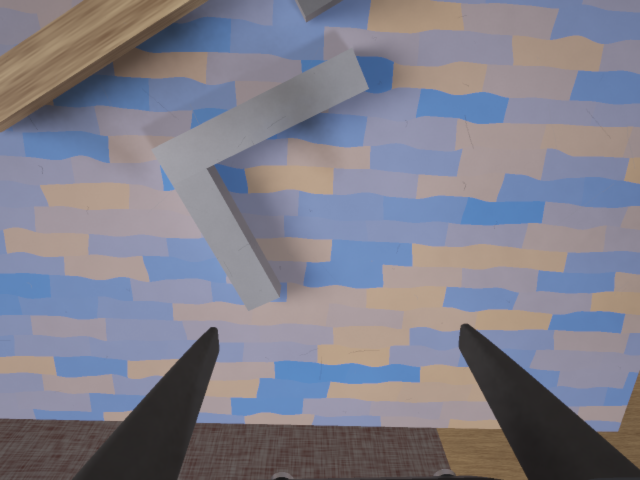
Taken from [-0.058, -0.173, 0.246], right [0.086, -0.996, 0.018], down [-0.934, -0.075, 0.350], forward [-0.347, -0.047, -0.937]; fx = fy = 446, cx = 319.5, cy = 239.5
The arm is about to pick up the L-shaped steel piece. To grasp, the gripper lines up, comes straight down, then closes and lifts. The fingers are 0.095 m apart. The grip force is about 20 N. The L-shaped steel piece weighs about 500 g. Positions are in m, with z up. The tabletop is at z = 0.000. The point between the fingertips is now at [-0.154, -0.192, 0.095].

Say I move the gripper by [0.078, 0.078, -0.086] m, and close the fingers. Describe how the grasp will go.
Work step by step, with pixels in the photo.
Open fingertips: [97, 101] and [285, 100]
Their height above the table: 0.009 m
Way in: a finger hits the L-shaped steel piece at [285, 91].
Answer: A finger hits the L-shaped steel piece on the way in.
